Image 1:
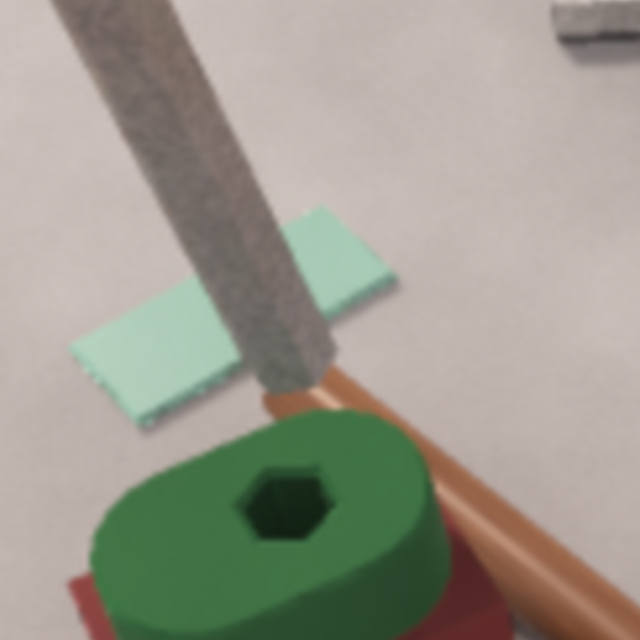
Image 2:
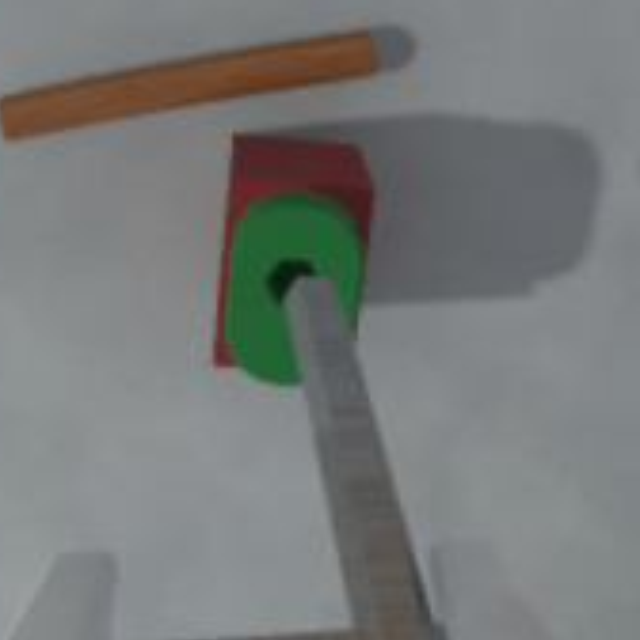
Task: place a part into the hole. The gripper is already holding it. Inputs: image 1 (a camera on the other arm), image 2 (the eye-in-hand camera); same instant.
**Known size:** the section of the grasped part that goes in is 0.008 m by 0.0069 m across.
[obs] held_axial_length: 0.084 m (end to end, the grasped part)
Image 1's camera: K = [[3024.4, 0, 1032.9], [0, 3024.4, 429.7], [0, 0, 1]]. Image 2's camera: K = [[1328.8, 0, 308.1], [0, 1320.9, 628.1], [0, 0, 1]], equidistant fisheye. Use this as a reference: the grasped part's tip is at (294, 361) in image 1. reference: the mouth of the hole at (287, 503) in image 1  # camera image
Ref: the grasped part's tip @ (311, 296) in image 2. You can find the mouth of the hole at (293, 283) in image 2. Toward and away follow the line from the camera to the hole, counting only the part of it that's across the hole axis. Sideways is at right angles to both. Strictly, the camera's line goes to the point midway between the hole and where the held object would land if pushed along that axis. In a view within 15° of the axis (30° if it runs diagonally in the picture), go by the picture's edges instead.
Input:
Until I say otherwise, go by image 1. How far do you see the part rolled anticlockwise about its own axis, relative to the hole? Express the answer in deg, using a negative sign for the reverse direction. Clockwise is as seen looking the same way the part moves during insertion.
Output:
7
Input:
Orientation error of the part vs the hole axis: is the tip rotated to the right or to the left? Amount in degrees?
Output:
7 deg right
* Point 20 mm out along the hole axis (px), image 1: (241, 353)
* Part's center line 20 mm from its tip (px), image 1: (223, 222)
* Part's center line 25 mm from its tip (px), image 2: (333, 380)
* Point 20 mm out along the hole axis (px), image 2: (297, 323)
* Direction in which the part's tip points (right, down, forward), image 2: [-0.11, -0.64, 0.76]
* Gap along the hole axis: 18.3 mm
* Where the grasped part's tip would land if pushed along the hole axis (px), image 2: (306, 261)
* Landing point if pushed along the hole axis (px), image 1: (333, 497)
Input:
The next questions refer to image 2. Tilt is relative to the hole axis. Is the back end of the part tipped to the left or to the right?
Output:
right
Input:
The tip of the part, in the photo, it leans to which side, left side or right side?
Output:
left
